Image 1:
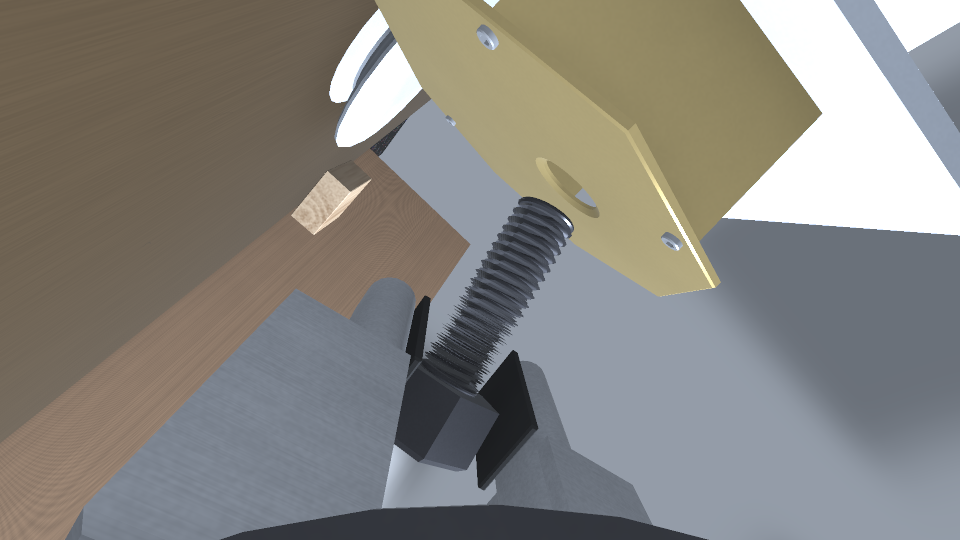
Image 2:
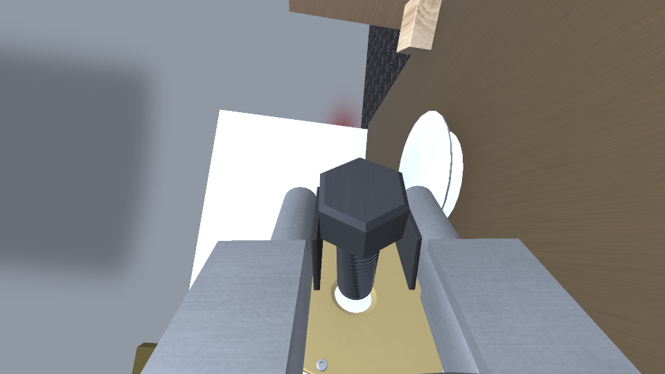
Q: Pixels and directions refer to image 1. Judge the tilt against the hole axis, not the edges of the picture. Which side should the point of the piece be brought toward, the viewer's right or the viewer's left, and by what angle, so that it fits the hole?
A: The viewer's right, 11.9°
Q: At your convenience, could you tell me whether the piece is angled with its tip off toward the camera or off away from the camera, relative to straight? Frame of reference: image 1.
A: Away
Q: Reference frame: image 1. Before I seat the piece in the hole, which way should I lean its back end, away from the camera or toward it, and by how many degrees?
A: Away from the camera, by 9.3 degrees.
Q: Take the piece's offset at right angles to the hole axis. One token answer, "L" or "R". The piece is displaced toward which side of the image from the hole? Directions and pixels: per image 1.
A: R
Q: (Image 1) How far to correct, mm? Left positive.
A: 0.8 mm
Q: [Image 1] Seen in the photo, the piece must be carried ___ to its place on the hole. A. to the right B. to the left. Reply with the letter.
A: B
